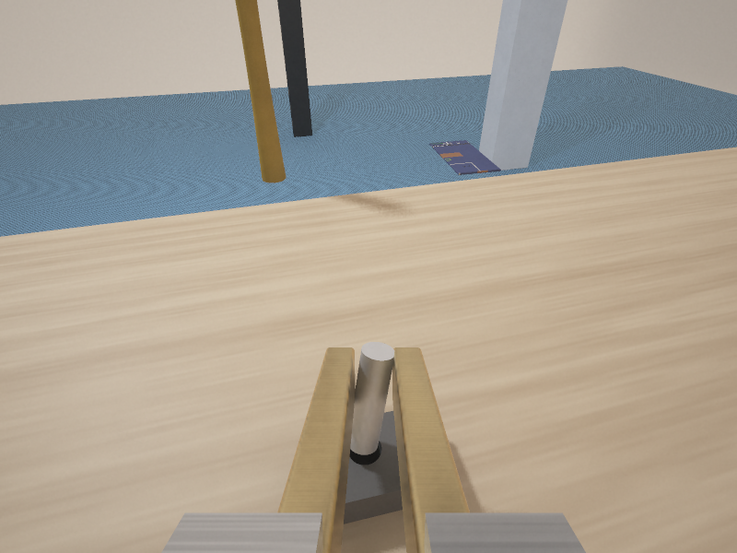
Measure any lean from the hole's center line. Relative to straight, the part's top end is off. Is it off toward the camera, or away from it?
away
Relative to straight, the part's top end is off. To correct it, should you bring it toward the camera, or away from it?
toward
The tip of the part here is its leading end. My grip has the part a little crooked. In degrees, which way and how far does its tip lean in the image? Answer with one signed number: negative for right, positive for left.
9°
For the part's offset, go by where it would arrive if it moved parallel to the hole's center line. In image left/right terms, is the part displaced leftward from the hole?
Yes
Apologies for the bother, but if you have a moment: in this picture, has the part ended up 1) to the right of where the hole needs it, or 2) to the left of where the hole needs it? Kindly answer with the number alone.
2
